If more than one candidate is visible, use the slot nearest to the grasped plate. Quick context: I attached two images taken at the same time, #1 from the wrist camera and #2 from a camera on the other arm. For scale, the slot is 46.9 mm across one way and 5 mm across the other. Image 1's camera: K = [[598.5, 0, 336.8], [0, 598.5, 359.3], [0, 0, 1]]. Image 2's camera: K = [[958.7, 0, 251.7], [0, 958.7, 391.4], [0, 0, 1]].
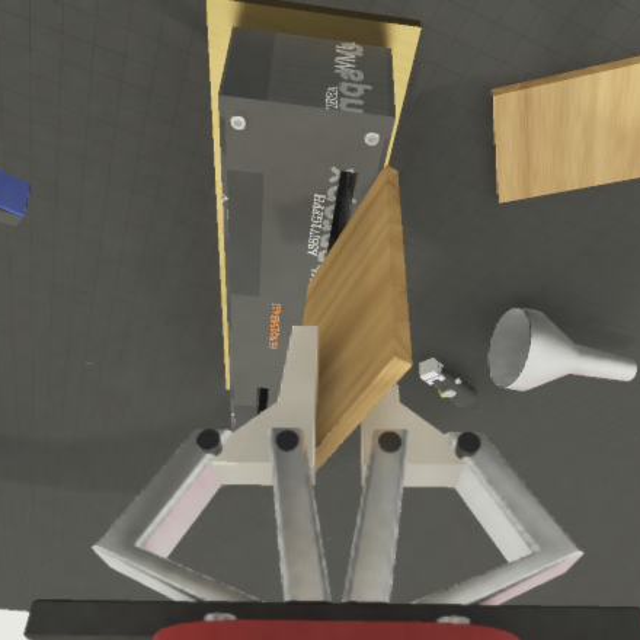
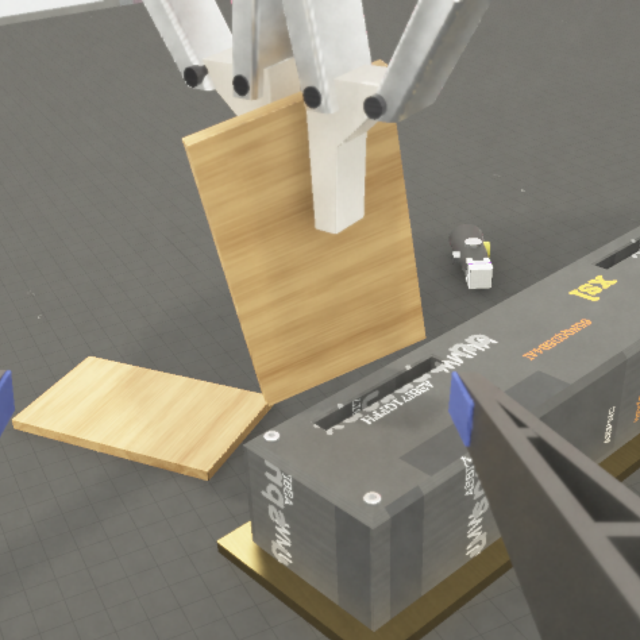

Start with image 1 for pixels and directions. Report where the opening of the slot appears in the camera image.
(338, 231)
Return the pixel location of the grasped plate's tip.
(349, 231)
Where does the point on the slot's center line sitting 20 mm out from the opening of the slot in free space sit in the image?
(337, 279)
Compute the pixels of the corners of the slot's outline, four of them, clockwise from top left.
(340, 172), (357, 174), (336, 280), (322, 278)
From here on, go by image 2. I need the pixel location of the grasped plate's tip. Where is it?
(345, 368)
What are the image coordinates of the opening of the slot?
(381, 390)
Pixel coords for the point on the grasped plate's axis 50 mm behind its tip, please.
(310, 212)
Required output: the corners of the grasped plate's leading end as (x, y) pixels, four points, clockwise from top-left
(263, 398), (419, 331), (426, 338), (268, 406)
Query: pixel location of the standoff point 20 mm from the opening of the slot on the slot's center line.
(381, 326)
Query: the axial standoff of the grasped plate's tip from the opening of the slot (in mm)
11.5 mm
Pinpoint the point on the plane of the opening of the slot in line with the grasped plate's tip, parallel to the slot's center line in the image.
(346, 404)
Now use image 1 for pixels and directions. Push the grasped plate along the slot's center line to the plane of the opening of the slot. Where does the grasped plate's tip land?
(349, 204)
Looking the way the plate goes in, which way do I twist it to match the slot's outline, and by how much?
Counterclockwise, 22°
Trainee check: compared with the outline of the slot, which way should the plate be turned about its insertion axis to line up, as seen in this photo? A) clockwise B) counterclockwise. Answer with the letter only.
B
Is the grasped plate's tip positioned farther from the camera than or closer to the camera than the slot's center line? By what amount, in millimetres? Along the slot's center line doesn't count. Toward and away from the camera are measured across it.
Closer, 11.5 mm
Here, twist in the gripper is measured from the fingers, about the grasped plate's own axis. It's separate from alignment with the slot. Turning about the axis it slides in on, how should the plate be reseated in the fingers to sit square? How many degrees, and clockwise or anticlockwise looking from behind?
29 degrees anticlockwise
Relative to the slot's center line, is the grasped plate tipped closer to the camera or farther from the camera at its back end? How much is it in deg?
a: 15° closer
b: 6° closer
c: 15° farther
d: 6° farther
a
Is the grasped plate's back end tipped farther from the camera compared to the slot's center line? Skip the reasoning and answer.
No
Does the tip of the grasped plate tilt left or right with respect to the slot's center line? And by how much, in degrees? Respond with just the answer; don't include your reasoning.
Right, 1°
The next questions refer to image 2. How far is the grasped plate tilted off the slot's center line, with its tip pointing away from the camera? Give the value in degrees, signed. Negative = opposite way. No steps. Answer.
13
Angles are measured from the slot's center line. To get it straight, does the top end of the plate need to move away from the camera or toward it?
Away
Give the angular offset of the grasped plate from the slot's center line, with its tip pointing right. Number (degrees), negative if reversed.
8
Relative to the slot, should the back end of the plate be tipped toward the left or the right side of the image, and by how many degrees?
Toward the right side, 8 degrees
